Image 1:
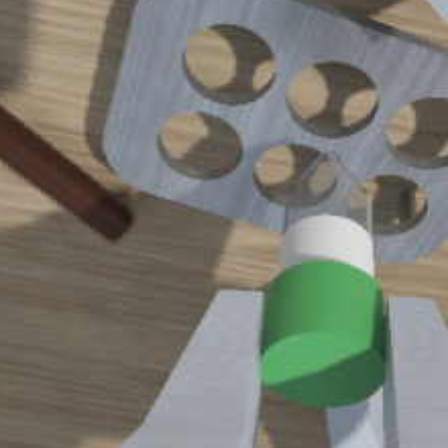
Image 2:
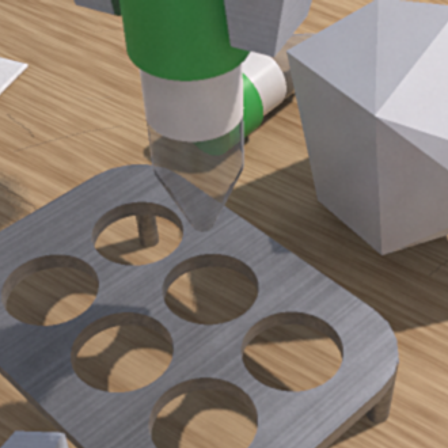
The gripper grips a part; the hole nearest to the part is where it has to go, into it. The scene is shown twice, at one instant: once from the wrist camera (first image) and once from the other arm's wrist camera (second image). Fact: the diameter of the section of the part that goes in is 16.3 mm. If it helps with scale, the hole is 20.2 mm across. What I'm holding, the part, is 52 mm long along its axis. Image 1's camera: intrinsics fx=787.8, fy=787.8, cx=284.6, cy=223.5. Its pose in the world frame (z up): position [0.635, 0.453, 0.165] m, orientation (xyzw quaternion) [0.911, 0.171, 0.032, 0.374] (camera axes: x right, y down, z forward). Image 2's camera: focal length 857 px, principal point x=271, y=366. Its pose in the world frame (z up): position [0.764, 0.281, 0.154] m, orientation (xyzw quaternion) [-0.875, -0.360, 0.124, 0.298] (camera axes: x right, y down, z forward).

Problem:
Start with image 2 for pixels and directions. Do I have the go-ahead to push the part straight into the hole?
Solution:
Yes. It's lined up and straight, so slide it straight in.
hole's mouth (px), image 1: x=332, y=101
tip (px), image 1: x=329, y=158
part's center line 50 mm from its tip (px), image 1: x=322, y=360
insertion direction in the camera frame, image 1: [0.07, -0.69, 0.72]
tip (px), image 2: x=203, y=224
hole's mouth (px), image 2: x=210, y=288
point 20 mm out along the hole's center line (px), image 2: x=204, y=215
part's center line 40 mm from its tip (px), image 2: x=188, y=31
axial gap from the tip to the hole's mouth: 0.019 m
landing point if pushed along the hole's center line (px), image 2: x=208, y=290
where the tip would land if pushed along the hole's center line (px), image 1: x=332, y=104
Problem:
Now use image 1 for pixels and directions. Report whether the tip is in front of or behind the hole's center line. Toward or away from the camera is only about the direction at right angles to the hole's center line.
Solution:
behind
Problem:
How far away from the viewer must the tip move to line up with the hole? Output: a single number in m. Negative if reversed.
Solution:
-0.001
